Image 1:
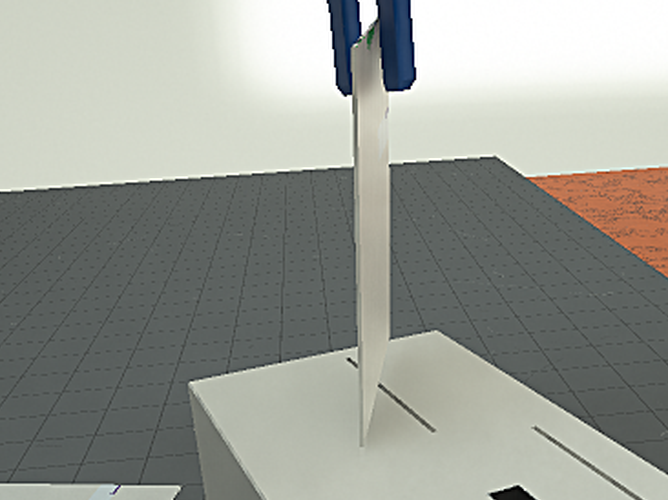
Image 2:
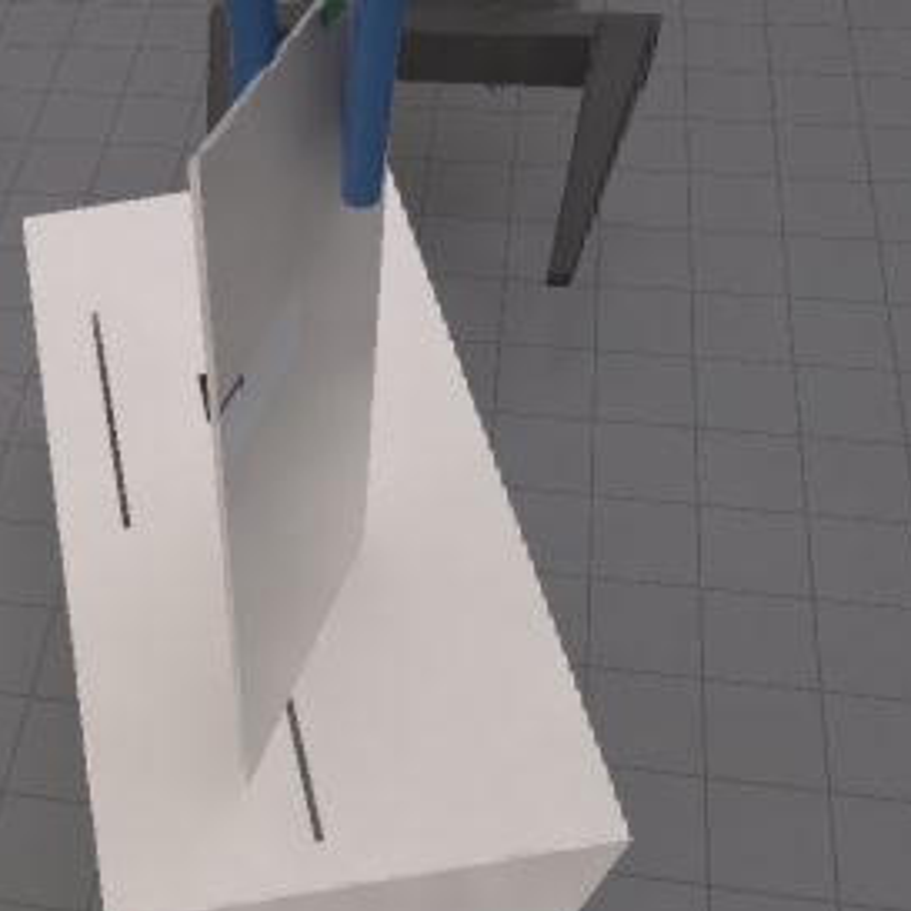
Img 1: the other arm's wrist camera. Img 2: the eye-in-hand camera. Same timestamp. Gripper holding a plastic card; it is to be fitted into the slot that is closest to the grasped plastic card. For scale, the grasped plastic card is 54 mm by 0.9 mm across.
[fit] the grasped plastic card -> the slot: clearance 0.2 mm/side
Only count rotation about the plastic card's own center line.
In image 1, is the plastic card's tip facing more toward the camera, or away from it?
Away

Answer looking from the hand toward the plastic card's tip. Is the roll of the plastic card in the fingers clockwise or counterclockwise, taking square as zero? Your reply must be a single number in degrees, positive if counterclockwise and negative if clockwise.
-20
